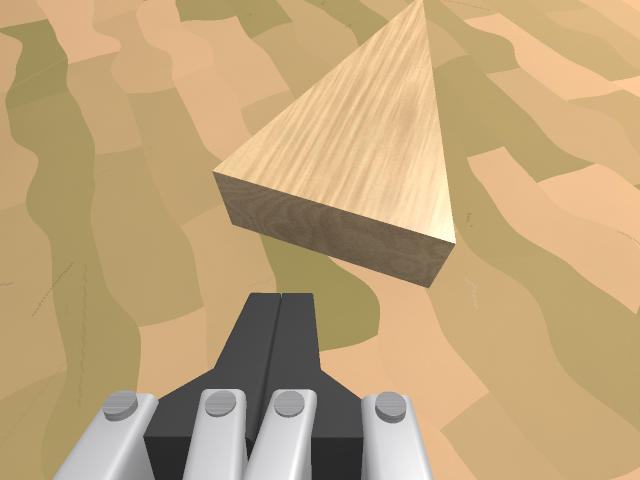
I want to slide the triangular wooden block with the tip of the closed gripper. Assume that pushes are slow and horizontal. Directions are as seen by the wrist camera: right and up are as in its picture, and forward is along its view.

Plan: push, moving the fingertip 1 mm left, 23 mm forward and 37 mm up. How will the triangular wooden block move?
It slides, and turns clockwise by about 10° (seen from above).

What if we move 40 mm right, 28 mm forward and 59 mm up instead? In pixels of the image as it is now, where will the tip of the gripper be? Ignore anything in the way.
[412, 125]

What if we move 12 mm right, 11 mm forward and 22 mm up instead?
[329, 239]
